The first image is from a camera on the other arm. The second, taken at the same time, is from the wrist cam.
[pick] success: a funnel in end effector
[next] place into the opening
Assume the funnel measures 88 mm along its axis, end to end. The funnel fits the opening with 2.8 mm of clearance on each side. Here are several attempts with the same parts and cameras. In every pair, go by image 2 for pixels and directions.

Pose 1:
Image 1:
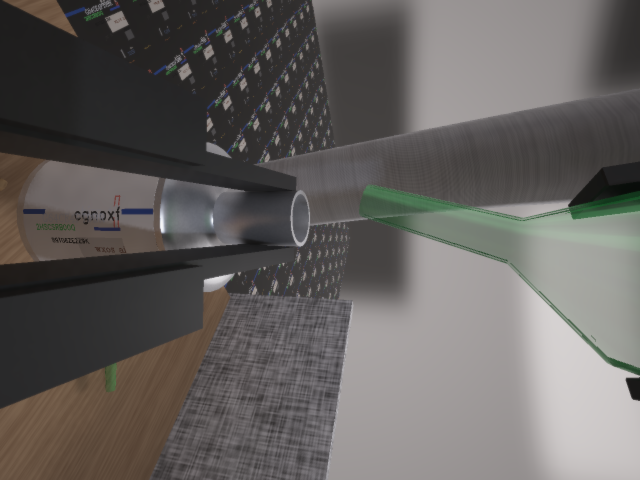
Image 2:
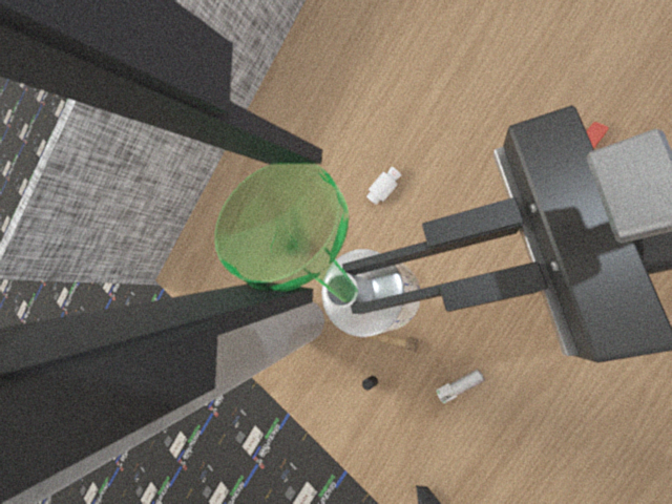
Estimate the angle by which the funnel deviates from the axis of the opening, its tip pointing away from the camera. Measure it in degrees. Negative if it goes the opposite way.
+1
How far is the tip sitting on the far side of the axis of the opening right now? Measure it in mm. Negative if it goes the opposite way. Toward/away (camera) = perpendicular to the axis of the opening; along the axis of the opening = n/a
-16.3
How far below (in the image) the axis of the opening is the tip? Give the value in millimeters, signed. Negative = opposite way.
+1.1
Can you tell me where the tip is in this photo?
[348, 292]

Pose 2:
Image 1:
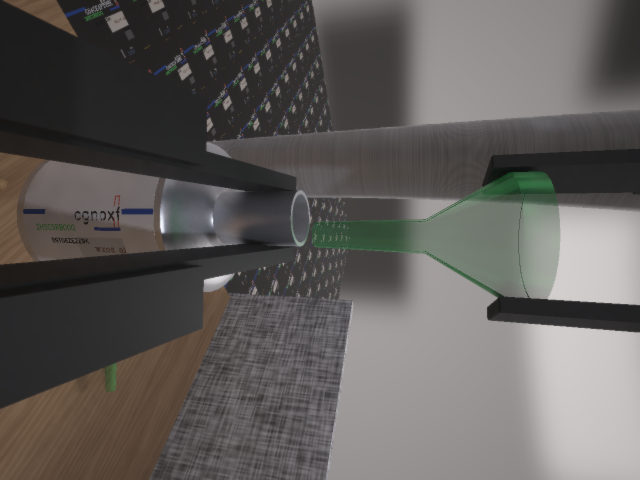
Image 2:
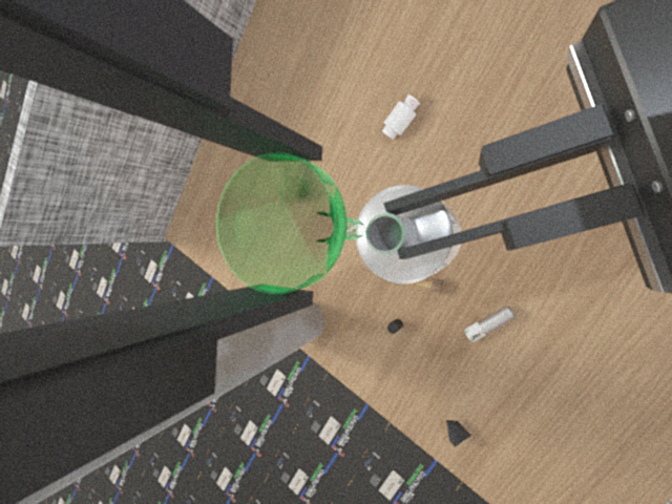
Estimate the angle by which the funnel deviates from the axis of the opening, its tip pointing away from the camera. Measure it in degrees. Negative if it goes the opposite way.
0
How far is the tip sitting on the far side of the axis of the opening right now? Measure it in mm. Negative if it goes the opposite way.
+16.3
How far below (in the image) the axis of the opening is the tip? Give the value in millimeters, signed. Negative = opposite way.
-1.4
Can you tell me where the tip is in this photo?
[356, 229]

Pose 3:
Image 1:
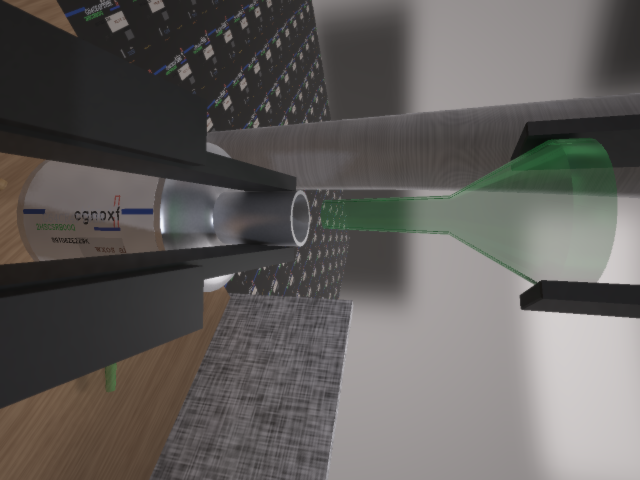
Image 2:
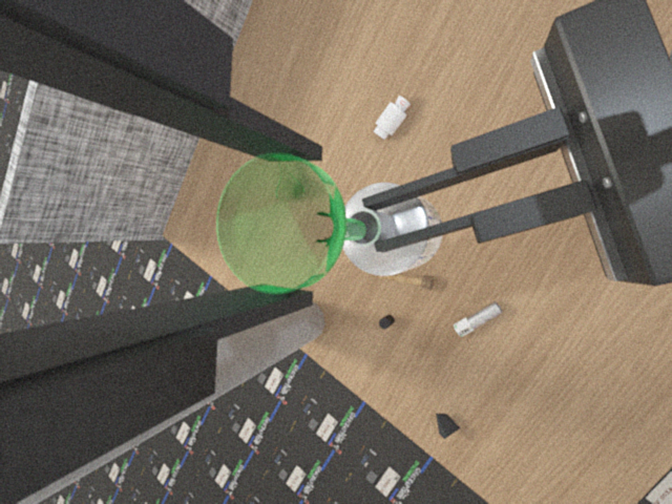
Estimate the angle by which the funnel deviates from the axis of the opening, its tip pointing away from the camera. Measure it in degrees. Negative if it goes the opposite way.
0
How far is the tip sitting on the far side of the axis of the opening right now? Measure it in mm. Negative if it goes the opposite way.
-0.2
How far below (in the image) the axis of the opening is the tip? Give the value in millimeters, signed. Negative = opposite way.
+1.7
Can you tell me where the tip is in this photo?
[356, 230]

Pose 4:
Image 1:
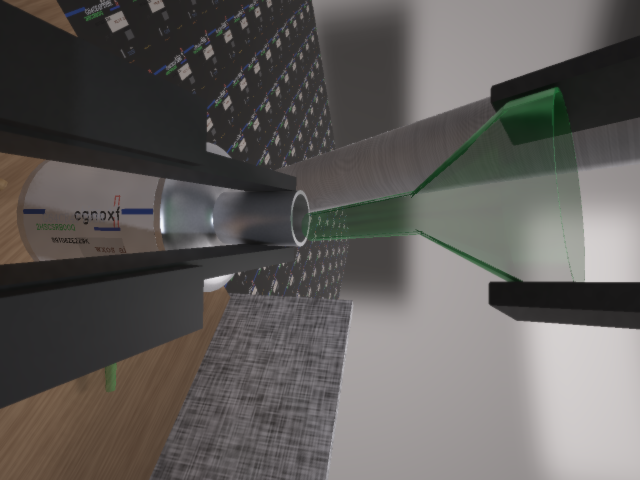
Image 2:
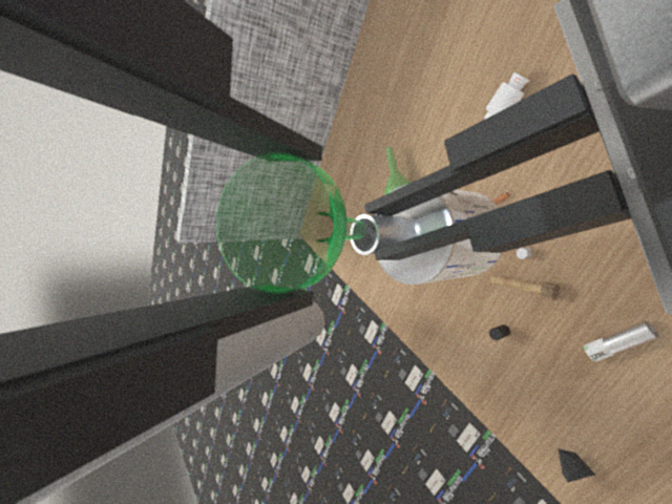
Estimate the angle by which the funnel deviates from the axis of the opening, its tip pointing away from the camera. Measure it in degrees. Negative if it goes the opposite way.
+25
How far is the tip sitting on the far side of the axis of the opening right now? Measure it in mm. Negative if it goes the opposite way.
+1.8
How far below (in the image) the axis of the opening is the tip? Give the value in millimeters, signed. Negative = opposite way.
-3.1
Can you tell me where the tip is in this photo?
[356, 229]

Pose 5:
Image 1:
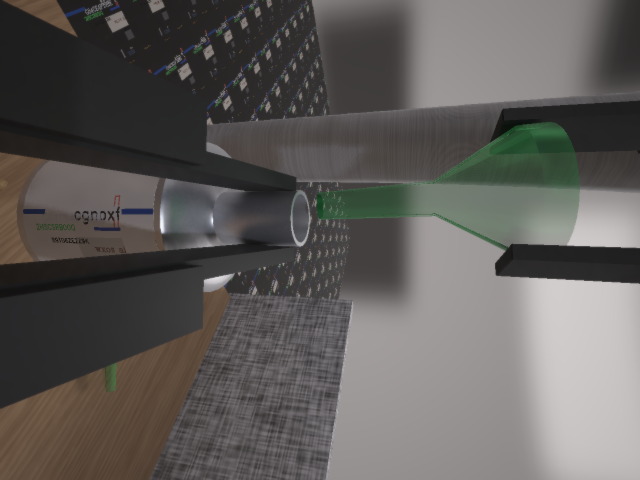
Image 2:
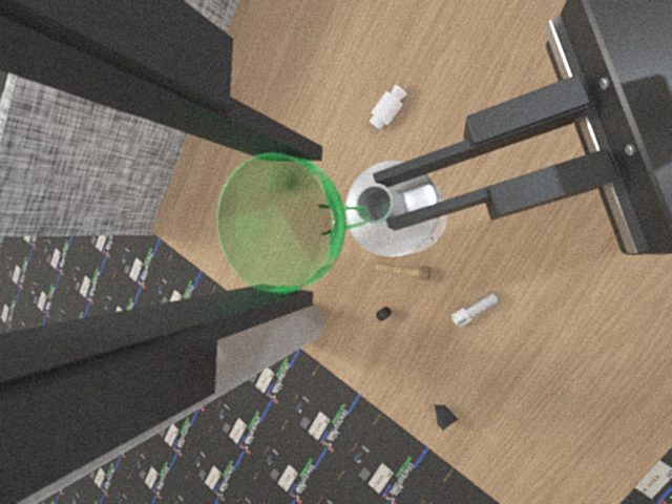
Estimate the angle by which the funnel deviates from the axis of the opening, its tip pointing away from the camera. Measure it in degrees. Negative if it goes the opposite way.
-2
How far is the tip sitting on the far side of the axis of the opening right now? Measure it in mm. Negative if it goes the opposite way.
+4.2
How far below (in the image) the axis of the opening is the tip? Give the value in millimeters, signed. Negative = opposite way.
+9.0
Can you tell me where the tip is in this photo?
[360, 216]

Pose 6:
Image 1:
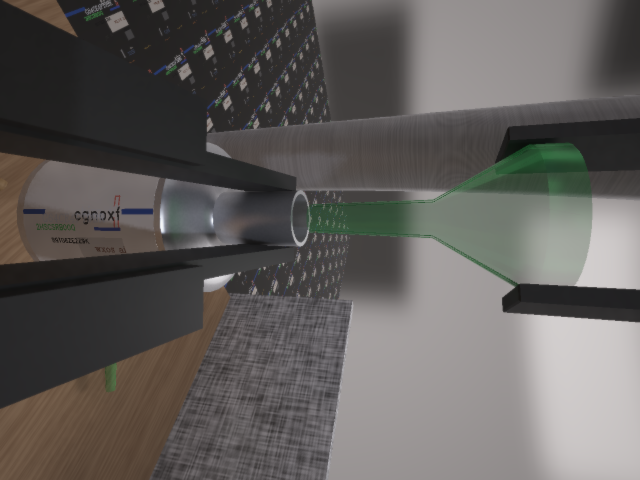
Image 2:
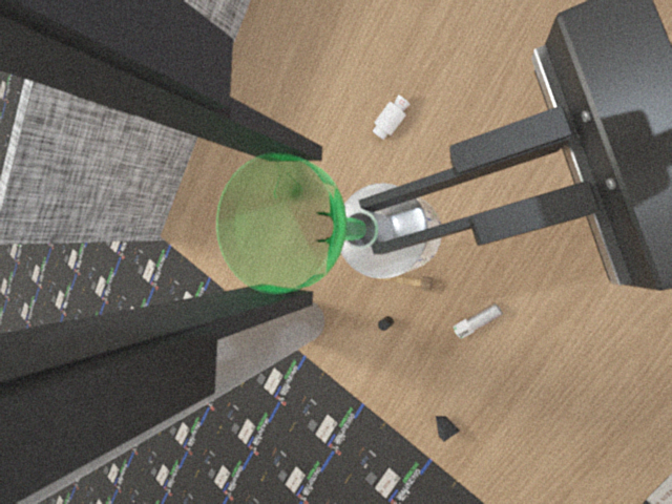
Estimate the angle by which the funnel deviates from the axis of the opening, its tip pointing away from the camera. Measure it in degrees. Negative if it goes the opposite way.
0
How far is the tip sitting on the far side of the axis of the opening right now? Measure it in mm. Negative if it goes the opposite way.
0.0
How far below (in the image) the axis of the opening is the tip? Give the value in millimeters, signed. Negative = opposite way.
0.0
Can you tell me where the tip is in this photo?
[356, 229]
